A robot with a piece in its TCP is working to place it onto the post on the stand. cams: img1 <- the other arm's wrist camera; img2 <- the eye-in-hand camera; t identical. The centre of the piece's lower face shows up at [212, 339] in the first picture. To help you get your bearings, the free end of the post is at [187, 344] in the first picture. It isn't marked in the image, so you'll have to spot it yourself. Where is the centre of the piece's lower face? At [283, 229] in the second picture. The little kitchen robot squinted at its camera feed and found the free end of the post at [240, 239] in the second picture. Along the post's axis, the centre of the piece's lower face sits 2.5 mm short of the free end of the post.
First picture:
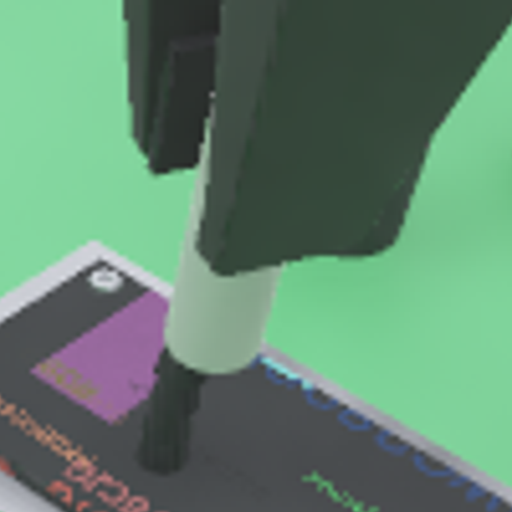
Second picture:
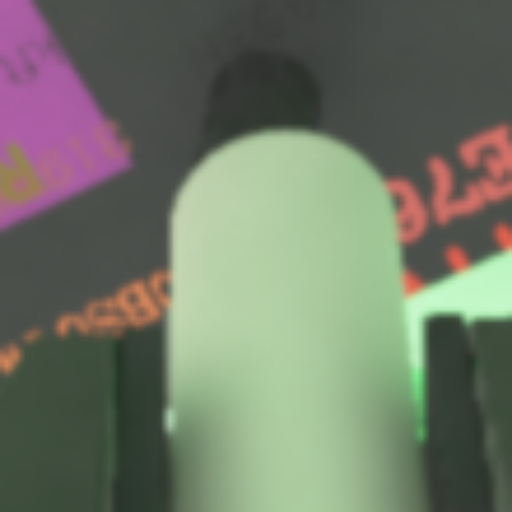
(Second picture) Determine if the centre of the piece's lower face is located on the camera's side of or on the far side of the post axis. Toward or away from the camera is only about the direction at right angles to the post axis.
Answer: camera's side

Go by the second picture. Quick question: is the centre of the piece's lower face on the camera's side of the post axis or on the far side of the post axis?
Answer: camera's side

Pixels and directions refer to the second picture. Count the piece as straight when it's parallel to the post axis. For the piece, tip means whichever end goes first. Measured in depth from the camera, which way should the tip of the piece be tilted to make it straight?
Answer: Away from the camera

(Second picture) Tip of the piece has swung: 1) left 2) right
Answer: 1

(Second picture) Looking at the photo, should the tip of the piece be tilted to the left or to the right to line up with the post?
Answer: To the right.
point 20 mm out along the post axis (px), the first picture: [217, 215]
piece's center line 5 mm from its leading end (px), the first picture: [219, 311]
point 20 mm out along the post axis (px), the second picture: [210, 404]
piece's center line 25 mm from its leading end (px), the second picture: [297, 471]
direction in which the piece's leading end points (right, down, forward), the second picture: [0.01, -0.52, 0.86]
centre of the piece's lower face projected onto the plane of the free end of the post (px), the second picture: [286, 210]
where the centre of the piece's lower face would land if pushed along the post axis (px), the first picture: [208, 354]
